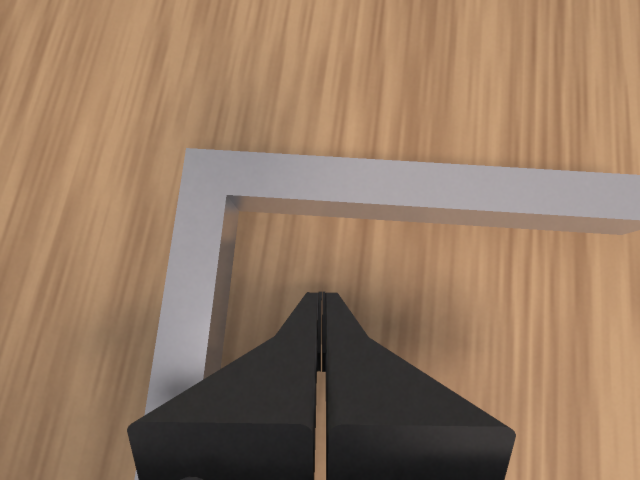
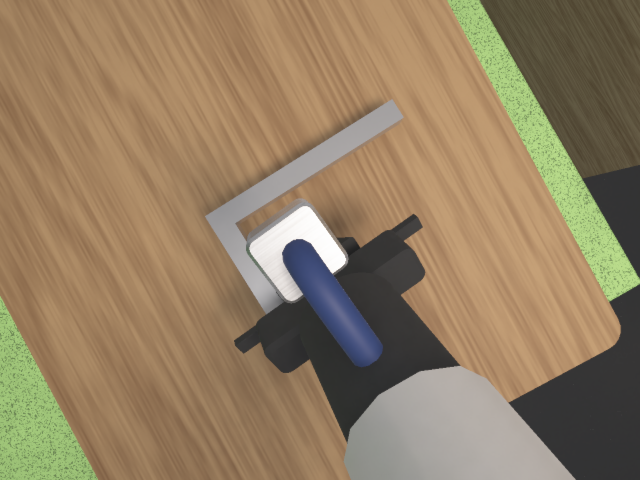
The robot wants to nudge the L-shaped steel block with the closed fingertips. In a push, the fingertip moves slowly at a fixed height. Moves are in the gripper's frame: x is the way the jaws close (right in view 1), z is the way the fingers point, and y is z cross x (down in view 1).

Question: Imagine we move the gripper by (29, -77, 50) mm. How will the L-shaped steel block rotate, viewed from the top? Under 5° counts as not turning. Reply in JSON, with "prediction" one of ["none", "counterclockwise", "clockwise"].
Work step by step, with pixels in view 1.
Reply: The push goes from (322, 299) to (401, 48).
In view 1, it goes mostly up.
The center of mass is at (339, 239).
The push's line passes through the center of mass.
Pushing up, through the center of mass, slides it with almost no turn.
Answer: {"prediction": "none"}
